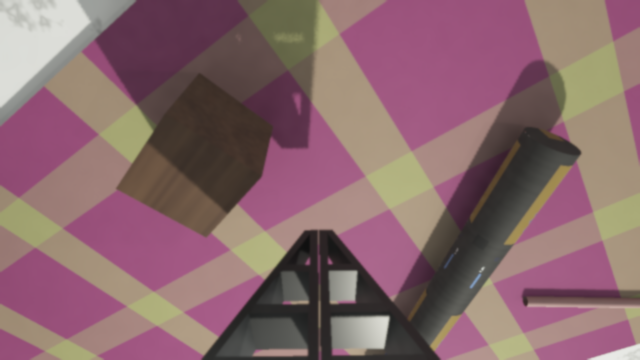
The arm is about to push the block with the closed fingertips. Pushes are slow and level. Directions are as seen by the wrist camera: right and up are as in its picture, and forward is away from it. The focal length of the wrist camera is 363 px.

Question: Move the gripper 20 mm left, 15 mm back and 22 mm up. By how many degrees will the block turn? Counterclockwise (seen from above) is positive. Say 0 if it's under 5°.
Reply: 30

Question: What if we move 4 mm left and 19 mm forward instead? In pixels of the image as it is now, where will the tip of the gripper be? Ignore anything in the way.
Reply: (308, 231)

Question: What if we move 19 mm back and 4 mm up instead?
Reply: (318, 236)

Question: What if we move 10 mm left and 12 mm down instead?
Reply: (284, 279)
